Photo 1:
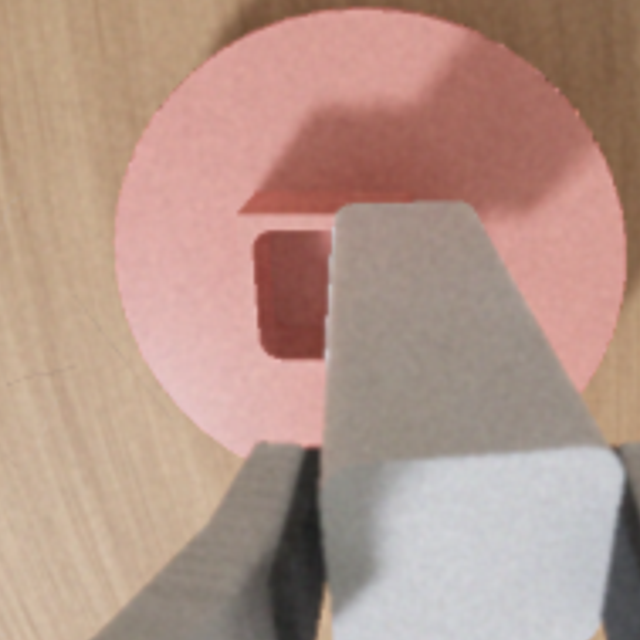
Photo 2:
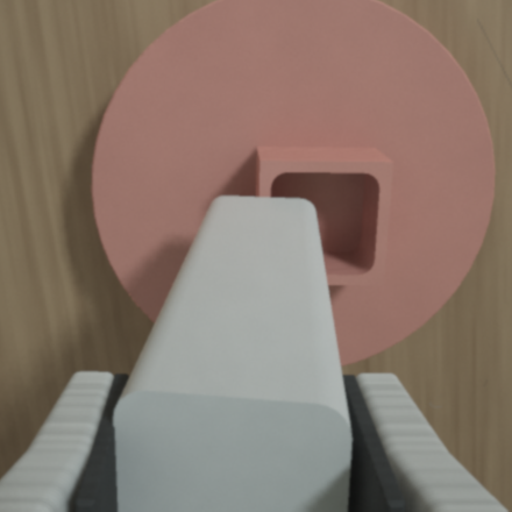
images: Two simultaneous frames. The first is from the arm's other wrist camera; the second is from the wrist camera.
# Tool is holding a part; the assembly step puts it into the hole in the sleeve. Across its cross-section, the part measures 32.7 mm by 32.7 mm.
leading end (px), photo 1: [406, 271]
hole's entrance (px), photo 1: [324, 297]
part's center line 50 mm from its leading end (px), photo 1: [428, 373]
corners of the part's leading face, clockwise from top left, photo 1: [332, 204], [478, 200], [475, 333], [337, 338]
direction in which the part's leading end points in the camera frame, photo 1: [-0.12, -0.23, 0.97]
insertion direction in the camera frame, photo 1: [-0.03, -0.22, 0.97]
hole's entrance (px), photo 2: [323, 224]
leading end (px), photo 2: [261, 248]
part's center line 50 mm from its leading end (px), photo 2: [251, 326]
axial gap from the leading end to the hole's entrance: 2 mm
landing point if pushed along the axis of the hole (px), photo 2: [260, 245]
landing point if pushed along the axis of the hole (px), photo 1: [406, 268]
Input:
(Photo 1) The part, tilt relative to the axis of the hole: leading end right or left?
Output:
left
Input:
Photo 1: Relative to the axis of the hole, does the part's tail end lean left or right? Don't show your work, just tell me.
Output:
right
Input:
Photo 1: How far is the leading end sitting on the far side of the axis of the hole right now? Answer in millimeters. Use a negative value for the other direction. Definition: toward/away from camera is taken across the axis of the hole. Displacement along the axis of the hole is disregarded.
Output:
-11
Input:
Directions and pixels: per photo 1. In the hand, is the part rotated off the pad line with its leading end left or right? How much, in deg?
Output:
left, 7°
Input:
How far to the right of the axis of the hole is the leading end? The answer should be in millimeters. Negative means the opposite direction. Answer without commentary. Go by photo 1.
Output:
17
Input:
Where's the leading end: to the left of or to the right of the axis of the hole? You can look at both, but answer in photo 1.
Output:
right
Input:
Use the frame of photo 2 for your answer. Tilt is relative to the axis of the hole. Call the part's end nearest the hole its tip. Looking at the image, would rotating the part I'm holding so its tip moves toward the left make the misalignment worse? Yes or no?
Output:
No
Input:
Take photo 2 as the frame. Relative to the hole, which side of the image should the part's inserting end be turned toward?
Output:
Left
